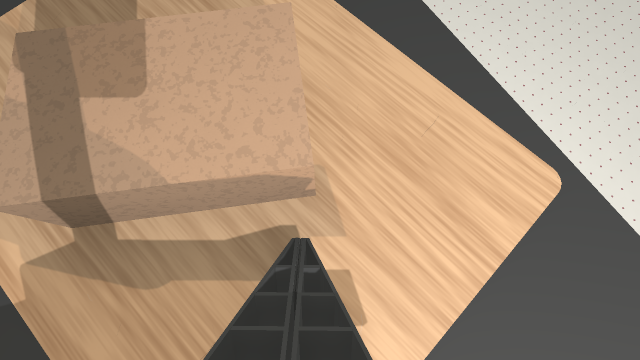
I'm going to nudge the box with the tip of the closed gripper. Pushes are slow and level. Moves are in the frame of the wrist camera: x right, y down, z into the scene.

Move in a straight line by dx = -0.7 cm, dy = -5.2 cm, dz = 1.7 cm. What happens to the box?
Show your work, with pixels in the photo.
The push goes from (301, 251) to (289, 144).
In the photo, it goes mostly up.
The center of mass is at (176, 120). Projected to the push's height, it's at (189, 134).
The push's line passes right of the center of mass.
Pushing up, right of the center of mass, turns it counterclockwise.
Answer: It slides, and turns counterclockwise by about 20° (seen from above).

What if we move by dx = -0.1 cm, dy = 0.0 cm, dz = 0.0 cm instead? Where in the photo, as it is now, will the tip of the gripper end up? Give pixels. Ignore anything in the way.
(298, 251)
